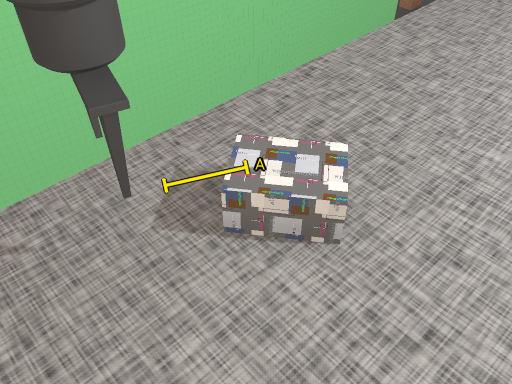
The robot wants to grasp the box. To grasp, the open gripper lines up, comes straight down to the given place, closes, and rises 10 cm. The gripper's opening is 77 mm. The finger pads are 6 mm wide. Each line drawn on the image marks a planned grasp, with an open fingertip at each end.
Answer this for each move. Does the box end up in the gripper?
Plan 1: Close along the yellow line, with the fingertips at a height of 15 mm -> No
